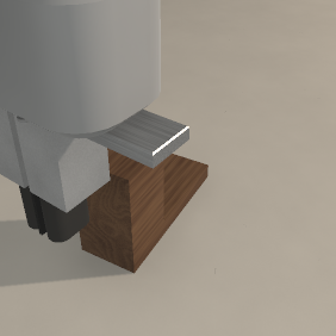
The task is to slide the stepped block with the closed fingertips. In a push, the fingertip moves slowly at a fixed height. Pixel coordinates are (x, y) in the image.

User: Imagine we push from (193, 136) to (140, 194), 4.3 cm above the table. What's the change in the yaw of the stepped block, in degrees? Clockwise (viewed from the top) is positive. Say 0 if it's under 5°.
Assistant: 21
